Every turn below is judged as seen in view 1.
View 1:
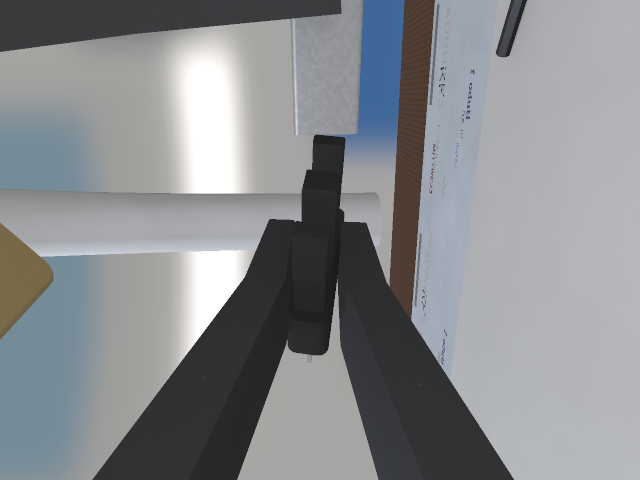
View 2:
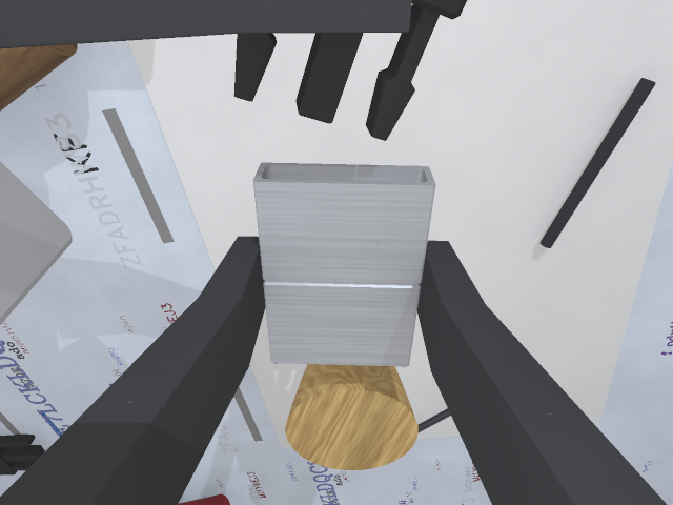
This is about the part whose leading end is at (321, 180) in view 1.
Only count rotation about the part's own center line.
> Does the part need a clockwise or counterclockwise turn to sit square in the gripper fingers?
Counterclockwise

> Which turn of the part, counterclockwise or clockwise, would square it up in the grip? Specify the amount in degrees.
Counterclockwise, 6.0°
